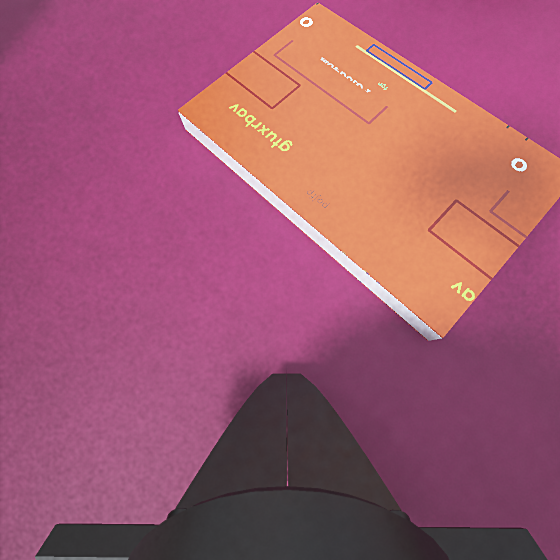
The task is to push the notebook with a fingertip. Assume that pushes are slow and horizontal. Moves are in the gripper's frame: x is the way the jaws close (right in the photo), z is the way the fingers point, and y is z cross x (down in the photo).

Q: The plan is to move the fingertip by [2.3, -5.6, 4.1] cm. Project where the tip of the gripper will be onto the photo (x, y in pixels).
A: [341, 202]

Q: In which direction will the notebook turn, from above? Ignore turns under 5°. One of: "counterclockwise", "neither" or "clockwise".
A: neither

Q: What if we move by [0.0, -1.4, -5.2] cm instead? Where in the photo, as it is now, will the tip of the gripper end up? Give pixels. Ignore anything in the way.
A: [287, 514]

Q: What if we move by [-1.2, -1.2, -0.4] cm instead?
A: [249, 359]

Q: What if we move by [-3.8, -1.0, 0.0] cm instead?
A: [175, 358]
